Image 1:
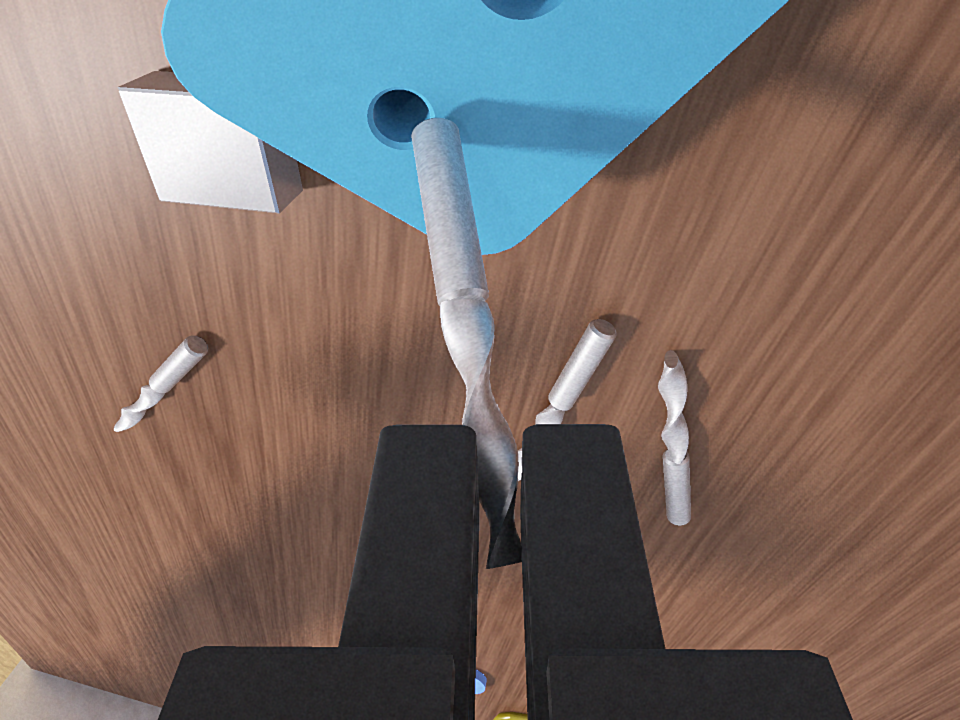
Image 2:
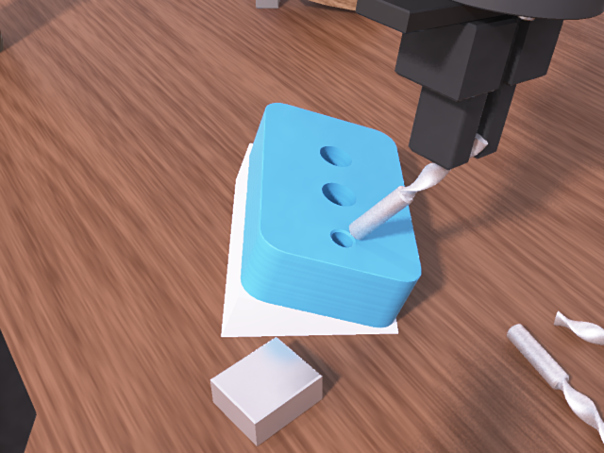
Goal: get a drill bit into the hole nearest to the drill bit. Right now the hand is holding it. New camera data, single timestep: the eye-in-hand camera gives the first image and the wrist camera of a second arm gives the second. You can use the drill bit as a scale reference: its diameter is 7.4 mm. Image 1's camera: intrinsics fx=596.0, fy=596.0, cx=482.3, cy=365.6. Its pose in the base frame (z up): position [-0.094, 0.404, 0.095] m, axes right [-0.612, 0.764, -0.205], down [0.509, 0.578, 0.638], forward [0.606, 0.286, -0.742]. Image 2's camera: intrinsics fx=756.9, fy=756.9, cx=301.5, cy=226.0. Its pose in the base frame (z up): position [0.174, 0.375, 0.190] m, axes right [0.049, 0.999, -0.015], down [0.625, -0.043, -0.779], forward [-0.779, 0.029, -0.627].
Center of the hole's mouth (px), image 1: (401, 119)
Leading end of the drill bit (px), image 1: (434, 130)
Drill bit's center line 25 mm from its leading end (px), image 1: (459, 276)
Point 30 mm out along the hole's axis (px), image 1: (394, 251)
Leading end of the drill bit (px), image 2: (355, 232)
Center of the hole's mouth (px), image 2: (342, 238)
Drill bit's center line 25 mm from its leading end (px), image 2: (398, 199)
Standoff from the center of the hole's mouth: 2.1 mm
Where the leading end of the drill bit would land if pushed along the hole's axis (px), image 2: (353, 236)
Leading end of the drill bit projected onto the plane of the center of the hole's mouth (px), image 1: (434, 122)

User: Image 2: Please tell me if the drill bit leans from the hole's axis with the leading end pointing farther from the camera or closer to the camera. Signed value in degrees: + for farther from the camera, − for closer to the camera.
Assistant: +5

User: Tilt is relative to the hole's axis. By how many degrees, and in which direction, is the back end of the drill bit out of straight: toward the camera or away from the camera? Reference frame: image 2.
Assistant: 5°, toward the camera

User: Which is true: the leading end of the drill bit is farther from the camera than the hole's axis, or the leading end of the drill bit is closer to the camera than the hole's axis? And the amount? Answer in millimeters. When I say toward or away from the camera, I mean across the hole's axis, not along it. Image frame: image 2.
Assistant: 4.0 mm farther

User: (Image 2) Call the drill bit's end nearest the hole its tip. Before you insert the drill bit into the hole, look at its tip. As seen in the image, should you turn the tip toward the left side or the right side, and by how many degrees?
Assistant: The right side, 21 degrees

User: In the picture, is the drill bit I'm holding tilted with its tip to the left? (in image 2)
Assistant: Yes

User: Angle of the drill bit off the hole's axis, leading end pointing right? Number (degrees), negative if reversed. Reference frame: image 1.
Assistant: -9
